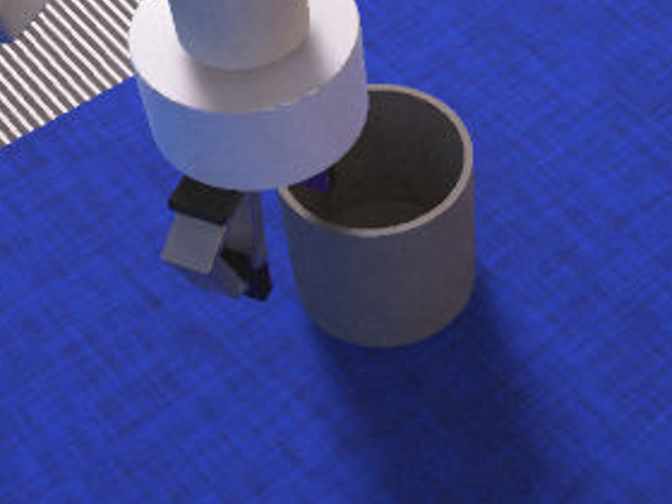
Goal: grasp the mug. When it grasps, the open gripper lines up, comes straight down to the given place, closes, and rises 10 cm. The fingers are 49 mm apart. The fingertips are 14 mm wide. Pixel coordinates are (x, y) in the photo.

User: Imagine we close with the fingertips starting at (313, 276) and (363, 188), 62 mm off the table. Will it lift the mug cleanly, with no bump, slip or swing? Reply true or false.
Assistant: true
